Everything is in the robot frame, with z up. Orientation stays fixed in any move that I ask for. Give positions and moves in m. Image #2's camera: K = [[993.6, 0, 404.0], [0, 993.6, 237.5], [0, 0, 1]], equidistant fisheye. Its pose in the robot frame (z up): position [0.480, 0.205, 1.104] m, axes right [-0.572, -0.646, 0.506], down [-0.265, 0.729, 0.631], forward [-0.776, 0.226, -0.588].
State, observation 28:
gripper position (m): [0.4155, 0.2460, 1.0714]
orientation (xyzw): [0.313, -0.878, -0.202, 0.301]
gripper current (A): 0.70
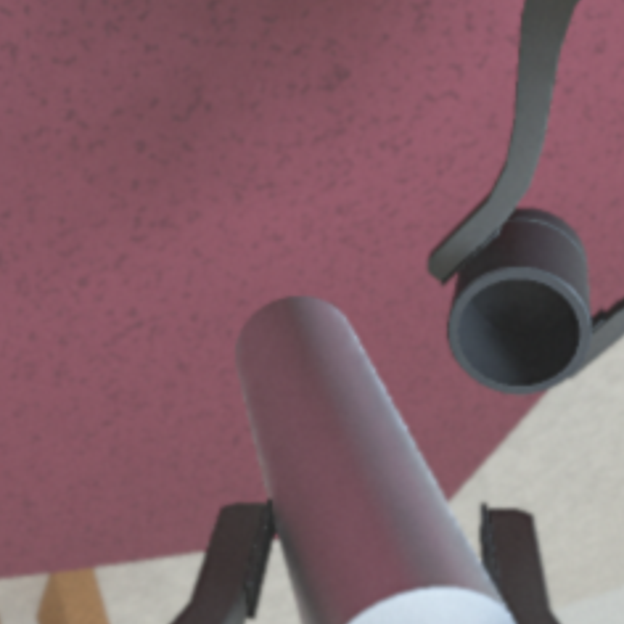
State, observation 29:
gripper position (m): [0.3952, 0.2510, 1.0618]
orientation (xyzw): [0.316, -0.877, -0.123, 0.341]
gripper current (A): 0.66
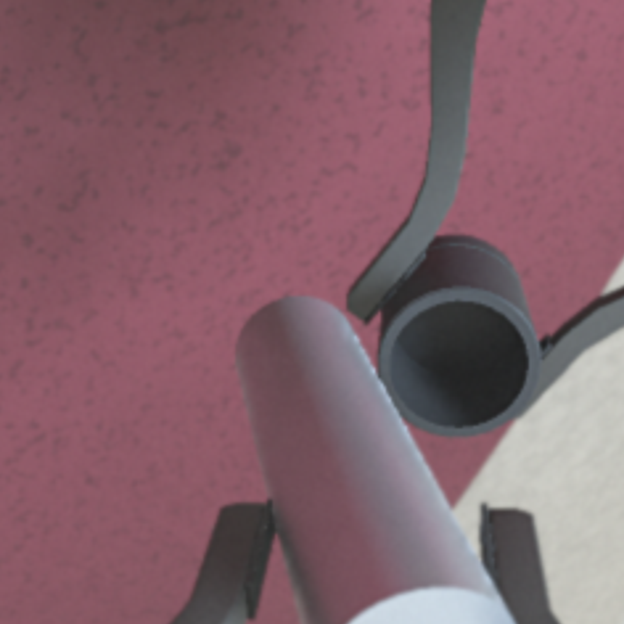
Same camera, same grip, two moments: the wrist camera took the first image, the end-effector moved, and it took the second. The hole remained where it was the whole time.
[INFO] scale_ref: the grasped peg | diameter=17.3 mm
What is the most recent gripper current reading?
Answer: 0.66 A

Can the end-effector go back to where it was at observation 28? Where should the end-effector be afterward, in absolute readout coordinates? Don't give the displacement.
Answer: [0.4155, 0.2460, 1.0714]

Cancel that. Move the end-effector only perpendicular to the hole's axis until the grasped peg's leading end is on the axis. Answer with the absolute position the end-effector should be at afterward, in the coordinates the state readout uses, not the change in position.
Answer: [0.3802, 0.2391, 1.0756]
